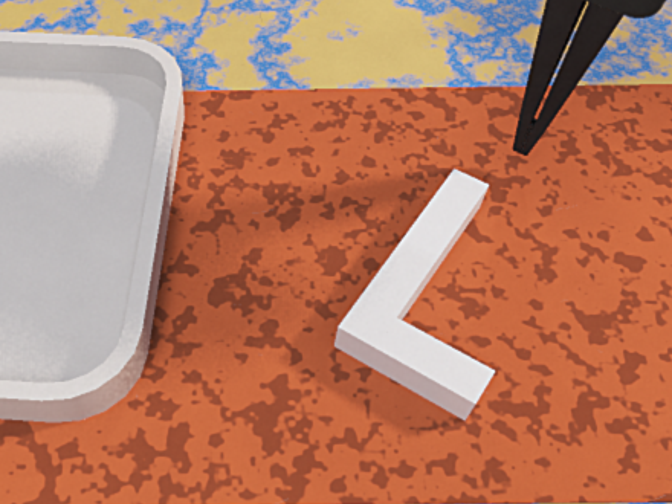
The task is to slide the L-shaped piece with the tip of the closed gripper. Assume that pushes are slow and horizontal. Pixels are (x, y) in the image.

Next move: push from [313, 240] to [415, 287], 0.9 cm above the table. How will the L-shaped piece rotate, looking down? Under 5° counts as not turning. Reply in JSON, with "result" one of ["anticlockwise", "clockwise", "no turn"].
{"result": "no turn"}

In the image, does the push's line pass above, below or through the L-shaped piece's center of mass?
Through it

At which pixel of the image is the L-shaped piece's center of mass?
[418, 292]

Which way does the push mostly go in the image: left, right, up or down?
right
